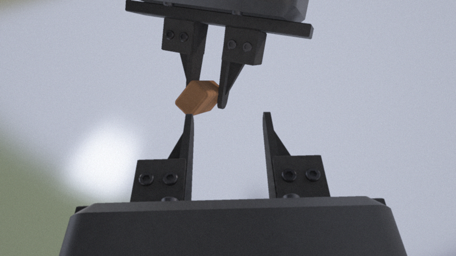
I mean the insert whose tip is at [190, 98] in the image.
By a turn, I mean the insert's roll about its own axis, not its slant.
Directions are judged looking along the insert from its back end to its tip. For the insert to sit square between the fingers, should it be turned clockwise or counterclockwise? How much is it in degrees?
Clockwise, 31 degrees
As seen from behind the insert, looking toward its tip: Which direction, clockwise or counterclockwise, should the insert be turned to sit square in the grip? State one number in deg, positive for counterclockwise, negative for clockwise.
-31
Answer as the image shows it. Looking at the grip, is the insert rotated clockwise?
Yes
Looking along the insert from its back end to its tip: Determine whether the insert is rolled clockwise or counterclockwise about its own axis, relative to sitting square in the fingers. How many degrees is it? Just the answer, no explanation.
Counterclockwise, 31 degrees
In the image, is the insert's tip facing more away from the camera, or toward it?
Toward
